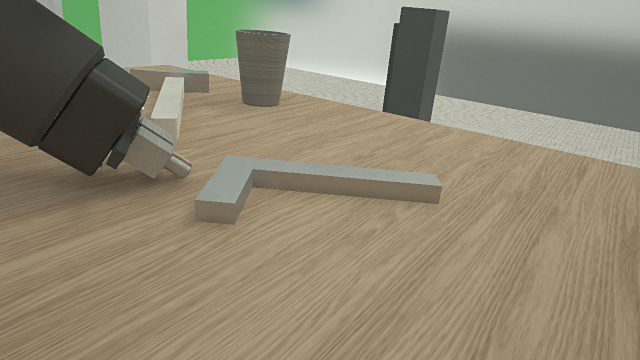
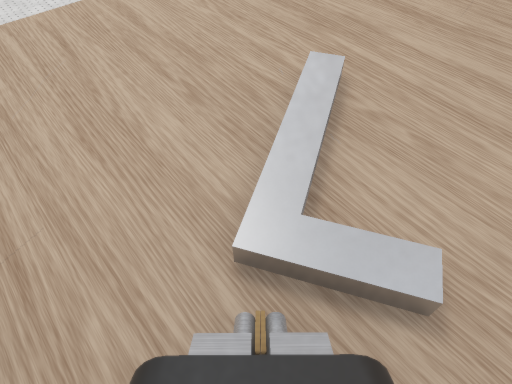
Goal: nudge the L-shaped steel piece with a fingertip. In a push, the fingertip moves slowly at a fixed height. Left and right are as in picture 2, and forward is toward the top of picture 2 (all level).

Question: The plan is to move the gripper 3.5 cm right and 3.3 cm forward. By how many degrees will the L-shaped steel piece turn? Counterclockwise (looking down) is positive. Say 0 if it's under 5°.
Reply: 11

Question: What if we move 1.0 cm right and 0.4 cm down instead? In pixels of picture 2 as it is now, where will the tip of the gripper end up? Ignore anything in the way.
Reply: (287, 326)

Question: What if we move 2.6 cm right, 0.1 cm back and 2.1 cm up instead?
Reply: (343, 305)
